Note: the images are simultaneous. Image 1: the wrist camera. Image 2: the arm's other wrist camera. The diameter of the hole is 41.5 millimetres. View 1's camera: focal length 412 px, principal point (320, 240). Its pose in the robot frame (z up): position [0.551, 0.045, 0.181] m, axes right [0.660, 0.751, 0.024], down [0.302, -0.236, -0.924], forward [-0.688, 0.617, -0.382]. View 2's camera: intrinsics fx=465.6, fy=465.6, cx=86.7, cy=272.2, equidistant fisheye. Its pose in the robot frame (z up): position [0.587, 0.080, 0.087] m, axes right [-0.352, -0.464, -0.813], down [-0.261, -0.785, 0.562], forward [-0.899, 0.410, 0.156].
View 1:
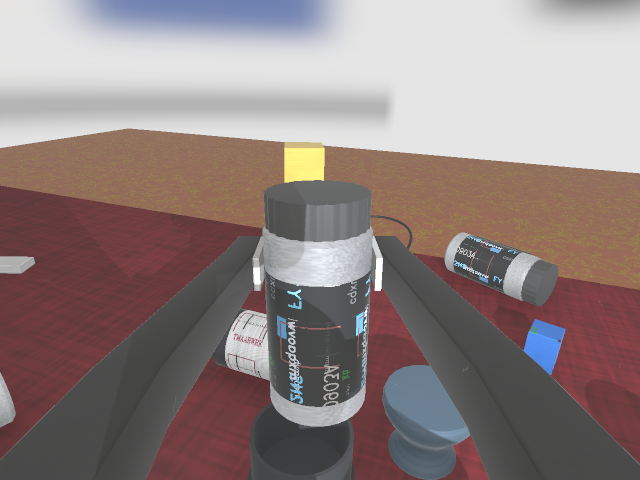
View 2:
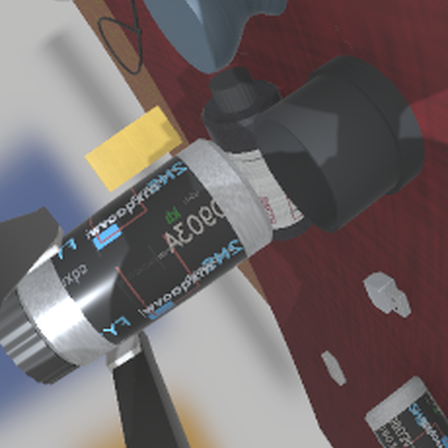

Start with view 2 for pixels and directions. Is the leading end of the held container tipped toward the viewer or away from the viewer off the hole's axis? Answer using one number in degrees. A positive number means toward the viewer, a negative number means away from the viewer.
3

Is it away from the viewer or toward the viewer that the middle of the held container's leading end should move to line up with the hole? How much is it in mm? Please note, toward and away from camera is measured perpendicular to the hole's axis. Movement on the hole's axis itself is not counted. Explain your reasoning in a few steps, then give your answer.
View 2: leading end at (239, 187), hole at (295, 175)
View 1: leading end at (317, 394), hole at (302, 431)
Let g be the gap along the axis, d the offset away from view 2's camera, and s the offset downward in view 2
s ≈ -7.0 mm
In view 2 it looks 16.9 mm out along the axis: 0.95 g + 0.32 d + 0.01 s = 16.9
In view 1 it looks 14.1 mm out along the axis: 0.68 g + 0.7 d - 0.23 s = 14.1
Solving: g = 17.6 mm, d = 0.7 mm
Answer: toward, 0.7 mm

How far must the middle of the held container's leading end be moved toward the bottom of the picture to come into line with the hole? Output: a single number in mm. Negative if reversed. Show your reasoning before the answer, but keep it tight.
Leading end at (239, 187), hole at (295, 175)
Gap along the axis ≈ 17.7 mm
Pushed straight in, it lands at (282, 157)
Its miss has a component of 22.0 px toward the top of the picture
Scale that way ≈ 3.12 px/mm
Offset = 22.0 / 3.12 = 7.1 mm
Answer: 7.1

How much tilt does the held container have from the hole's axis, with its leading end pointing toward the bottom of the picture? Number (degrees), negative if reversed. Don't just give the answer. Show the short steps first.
Leading end at (239, 187)
50 mm back along its center line: (112, 276)
If it were straight, that would be at (110, 275)
The difference has a component of 1.1 px toward the bottom of the picture
At about 3.12 px/mm, that's 1.1 / 3.12 = 0.4 mm
Its tail end leans asin(0.4 / 50) = 0° that way
Answer: 0

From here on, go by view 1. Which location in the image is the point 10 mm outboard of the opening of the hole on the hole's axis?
(302, 413)

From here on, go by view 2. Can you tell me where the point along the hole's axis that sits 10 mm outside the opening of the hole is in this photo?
(271, 191)

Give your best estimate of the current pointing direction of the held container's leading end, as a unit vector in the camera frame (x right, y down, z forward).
[0.80, -0.56, -0.20]

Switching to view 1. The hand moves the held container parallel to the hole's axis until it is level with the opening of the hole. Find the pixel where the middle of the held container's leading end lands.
(316, 425)
